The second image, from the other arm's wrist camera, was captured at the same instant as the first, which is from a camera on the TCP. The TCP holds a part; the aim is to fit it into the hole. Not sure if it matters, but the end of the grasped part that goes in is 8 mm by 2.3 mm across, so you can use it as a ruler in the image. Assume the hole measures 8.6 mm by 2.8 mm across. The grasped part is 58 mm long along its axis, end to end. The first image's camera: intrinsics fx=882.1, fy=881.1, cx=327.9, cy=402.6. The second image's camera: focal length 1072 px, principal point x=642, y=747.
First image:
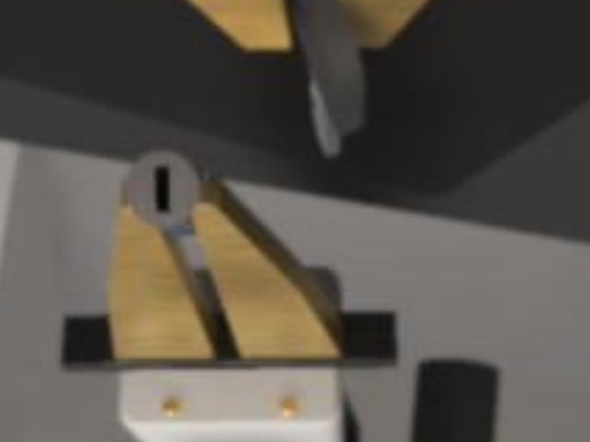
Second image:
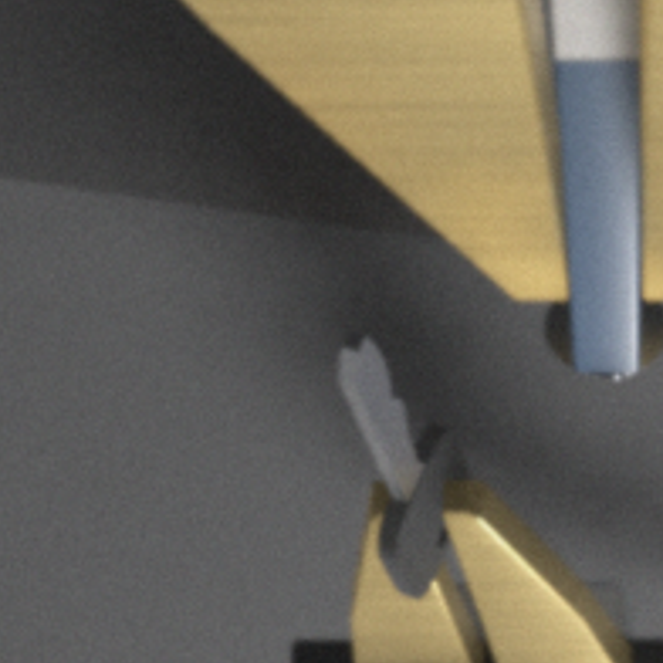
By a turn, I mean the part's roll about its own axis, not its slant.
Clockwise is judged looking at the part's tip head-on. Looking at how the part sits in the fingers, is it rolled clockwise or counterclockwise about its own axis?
clockwise
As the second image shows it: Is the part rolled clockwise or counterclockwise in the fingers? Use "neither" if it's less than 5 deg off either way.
clockwise
